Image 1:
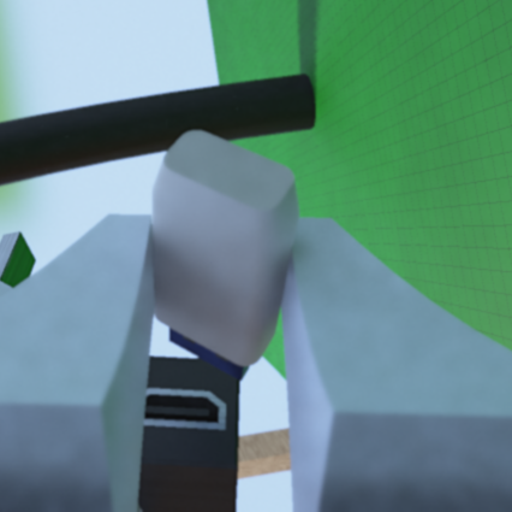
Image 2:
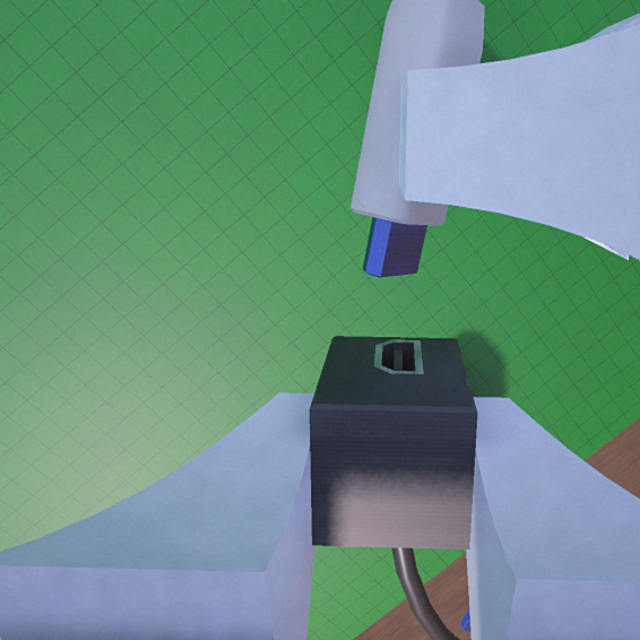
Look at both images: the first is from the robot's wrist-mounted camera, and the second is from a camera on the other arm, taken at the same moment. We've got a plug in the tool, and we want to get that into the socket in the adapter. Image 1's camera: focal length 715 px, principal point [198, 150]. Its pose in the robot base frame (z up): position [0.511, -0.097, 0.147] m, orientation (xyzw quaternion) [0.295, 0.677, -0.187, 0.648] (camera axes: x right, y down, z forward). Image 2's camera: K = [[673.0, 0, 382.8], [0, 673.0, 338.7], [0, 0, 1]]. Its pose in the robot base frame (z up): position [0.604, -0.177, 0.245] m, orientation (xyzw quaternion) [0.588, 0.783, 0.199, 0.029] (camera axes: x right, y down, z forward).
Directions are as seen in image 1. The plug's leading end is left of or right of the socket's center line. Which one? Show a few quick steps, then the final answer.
Tip at [211, 351], socket at [177, 407]
Gap along the axis ≈ 12.6 mm
Pushed straight in, it lands at [210, 400]
Its miss has a component of 33.7 px right
Scale that way ≈ 5.67 px/mm
Offset = 33.7 / 5.67 = 5.9 mm
So: Right
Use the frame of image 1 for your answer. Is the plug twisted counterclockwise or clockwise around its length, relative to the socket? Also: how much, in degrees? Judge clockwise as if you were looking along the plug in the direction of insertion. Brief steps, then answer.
Across its tip, its midline runs from [175, 331] to [248, 371]
Matched to the socket, that would run from [169, 347] to [252, 354]
So it's rolled about 27° clockwise
So: 27 deg clockwise
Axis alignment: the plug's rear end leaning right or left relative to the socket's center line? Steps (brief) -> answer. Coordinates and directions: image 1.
Tip at [211, 351]
30 mm back along its center line: [221, 236]
If it were straight, that would be at [212, 208]
The difference has a component of 8.1 px right
At about 7.05 px/mm, that's 8.1 / 7.05 = 1.1 mm
Its rear end leans asin(1.1 / 30) = 2° that way, so its tip points left
So: Right
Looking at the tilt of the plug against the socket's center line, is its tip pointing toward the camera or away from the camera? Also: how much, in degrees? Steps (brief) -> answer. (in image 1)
Tip at [211, 351]
30 mm back along its center line: [221, 236]
If it were straight, that would be at [212, 208]
The difference has a component of 24.9 px toward the camera
At about 4.44 px/mm, that's 24.9 / 4.44 = 5.6 mm
Its rear end leans asin(5.6 / 30) = 11° that way, so its tip points away from the camera
So: 11 deg away
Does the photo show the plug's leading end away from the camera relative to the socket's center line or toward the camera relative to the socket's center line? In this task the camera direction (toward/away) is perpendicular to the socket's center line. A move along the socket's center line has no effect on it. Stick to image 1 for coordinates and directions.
Away
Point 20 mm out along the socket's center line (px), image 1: [174, 327]
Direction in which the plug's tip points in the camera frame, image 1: [-0.04, 0.72, 0.69]
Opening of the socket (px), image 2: [398, 355]
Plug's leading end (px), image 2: [387, 272]
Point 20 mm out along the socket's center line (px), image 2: [401, 233]
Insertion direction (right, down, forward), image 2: [-0.01, 0.95, 0.30]
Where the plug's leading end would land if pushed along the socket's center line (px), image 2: [386, 344]
